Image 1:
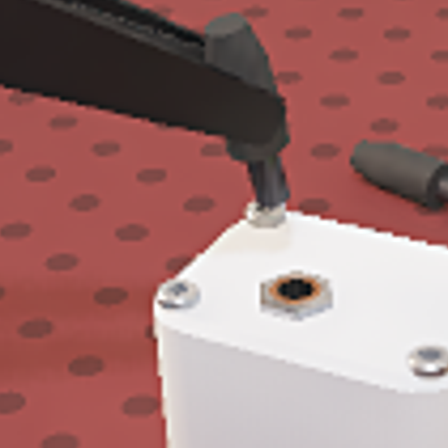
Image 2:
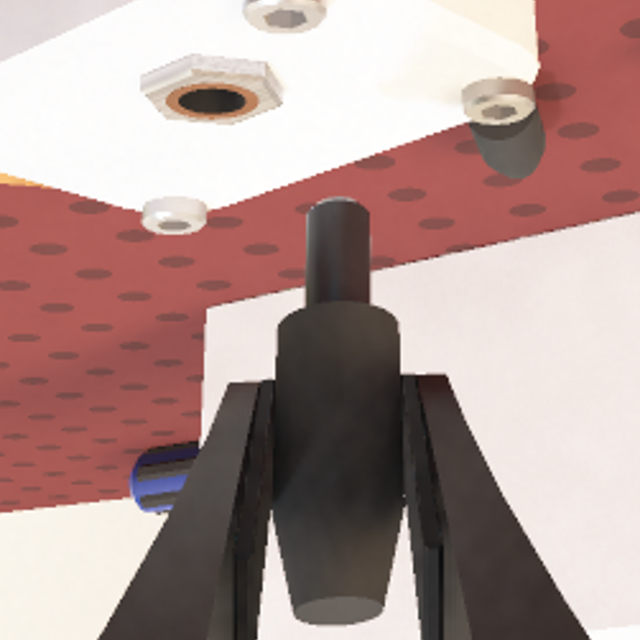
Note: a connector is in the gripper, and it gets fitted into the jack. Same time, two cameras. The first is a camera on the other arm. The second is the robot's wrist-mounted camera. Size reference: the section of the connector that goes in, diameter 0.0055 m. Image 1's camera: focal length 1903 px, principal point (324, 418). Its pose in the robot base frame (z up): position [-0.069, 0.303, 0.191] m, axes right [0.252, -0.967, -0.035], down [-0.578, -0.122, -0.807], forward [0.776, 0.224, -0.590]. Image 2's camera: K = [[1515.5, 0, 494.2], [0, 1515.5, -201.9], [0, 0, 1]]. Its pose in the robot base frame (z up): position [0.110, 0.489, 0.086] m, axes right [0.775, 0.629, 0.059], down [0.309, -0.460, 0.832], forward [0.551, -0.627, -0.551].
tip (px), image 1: (275, 202)
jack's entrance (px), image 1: (295, 289)
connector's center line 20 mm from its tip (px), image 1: (244, 94)
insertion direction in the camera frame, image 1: [0.04, 0.81, 0.59]
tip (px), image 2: (338, 208)
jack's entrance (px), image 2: (212, 101)
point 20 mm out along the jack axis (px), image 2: (202, 331)
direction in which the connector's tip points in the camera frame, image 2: [-0.07, -0.71, 0.70]
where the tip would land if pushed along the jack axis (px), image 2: (337, 101)
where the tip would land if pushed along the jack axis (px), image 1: (278, 255)

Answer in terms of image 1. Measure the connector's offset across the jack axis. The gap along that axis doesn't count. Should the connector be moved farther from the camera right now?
No

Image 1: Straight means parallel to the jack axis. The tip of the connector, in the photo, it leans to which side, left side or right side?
right

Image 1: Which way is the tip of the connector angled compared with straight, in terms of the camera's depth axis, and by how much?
Away from the camera, 3°

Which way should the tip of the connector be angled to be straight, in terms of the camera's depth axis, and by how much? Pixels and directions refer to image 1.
Toward the camera, 3°

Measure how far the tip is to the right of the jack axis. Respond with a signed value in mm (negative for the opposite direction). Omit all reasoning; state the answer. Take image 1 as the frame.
-2

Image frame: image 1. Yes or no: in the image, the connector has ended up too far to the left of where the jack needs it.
Yes
